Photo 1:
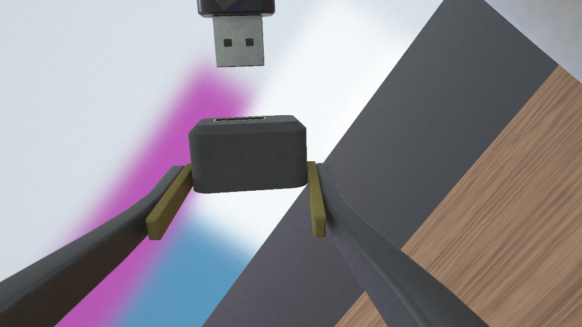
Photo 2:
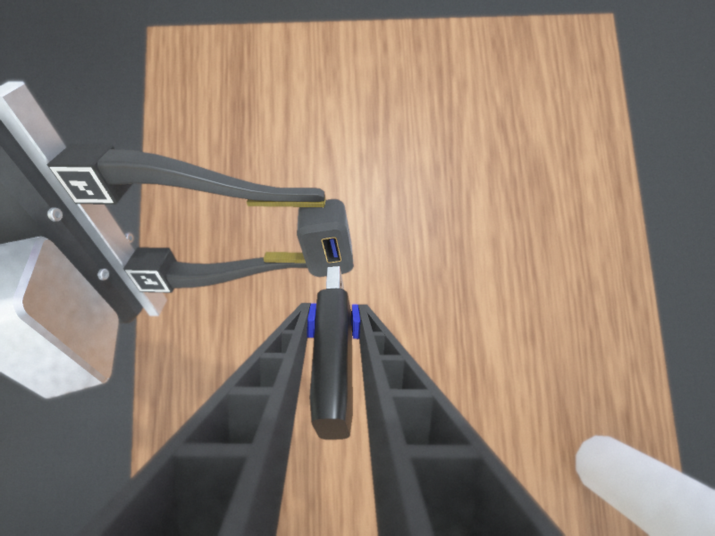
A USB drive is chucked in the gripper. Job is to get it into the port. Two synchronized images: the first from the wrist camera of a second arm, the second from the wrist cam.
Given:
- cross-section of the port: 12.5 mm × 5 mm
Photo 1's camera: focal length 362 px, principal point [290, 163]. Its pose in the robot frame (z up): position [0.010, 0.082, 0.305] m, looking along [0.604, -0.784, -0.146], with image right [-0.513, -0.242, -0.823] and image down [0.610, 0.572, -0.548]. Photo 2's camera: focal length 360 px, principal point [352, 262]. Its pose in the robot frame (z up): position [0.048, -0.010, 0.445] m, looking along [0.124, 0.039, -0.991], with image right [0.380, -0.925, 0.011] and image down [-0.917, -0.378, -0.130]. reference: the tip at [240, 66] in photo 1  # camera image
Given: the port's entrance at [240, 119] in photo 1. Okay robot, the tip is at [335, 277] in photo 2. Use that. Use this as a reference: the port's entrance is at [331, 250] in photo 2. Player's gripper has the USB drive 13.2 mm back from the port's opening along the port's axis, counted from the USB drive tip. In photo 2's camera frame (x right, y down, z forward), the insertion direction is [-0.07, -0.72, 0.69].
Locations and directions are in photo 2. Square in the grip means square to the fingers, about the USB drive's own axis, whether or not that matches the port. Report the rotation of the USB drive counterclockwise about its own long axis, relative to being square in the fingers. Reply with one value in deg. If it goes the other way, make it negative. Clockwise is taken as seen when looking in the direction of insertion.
10
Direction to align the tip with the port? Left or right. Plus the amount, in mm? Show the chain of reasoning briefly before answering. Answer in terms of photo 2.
Tip at [335, 277], port at [331, 250]
Gap along the axis ≈ 13.2 mm
Pushed straight in, it lands at [334, 251]
Its miss has a component of 3.0 px right
Scale that way ≈ 2.6 px/mm
Offset = 3.0 / 2.6 = 1.2 mm
So: Left, 1.2 mm
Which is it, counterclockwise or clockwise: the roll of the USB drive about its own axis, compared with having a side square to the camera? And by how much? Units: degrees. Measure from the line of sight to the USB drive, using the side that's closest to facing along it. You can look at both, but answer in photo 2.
Counterclockwise, 9 degrees
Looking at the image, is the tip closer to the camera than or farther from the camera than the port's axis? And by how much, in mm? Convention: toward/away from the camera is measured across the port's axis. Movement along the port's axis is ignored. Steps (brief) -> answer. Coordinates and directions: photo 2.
Photo 2: tip at [335, 277], port at [331, 250]
Photo 1: tip at [240, 66], port at [240, 119]
Let g be the gap along the axis, d the offset away from photo 2's camera, and s the offset to the right in photo 2
s ≈ 1.2 mm
In photo 2 it looks 9.8 mm out along the axis: 0.7 g + 0.72 d = 9.8
In photo 1 it looks 13.3 mm out along the axis: 0.99 g - 0.02 d + 0.11 s = 13.3
Solving: g = 13.3 mm, d = 0.7 mm
So: Farther, 0.7 mm
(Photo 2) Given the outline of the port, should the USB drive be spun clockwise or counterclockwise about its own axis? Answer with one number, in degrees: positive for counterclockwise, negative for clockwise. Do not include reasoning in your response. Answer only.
1
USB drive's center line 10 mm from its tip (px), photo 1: [238, 24]
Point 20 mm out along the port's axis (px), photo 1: [234, 38]
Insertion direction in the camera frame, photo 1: [0.03, 0.97, 0.24]
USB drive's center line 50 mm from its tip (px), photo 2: [331, 419]
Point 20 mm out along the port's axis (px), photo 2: [333, 290]
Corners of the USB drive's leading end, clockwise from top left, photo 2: [327, 266], [339, 265], [344, 287], [332, 288]
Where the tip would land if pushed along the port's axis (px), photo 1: [244, 118]
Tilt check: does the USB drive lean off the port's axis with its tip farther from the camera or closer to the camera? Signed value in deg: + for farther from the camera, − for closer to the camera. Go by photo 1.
3
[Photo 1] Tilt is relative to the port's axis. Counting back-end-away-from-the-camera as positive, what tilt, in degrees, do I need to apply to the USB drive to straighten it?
3 degrees
